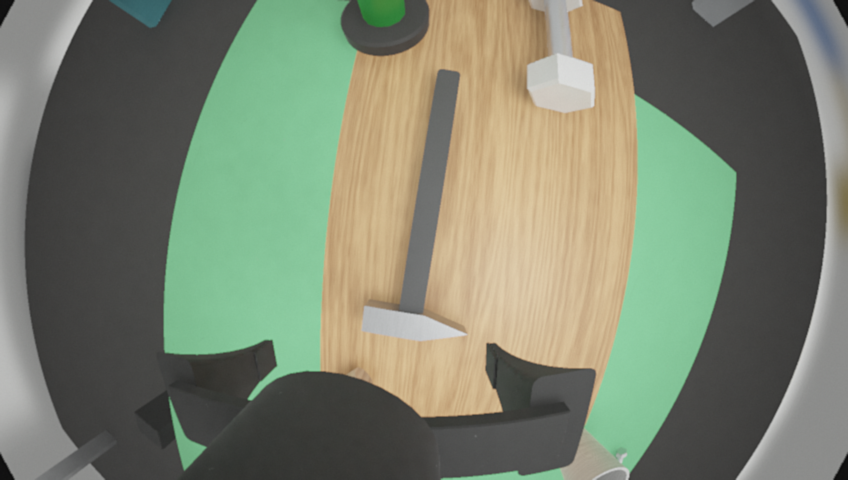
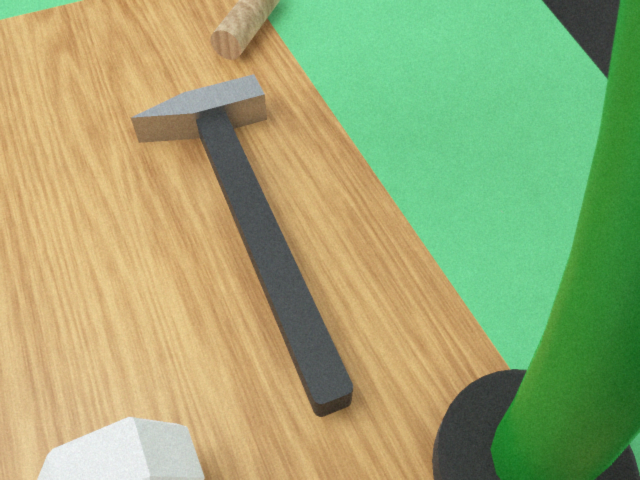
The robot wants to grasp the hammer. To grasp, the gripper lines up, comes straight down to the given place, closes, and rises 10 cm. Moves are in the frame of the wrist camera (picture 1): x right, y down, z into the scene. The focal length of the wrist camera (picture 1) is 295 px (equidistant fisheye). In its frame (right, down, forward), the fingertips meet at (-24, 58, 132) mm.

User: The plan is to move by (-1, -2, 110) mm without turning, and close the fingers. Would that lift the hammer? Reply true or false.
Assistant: false

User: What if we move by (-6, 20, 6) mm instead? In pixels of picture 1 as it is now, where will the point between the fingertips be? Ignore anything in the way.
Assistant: (366, 389)

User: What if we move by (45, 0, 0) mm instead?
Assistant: (467, 360)

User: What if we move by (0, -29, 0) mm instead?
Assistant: (371, 300)

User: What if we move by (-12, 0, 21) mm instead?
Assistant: (359, 344)
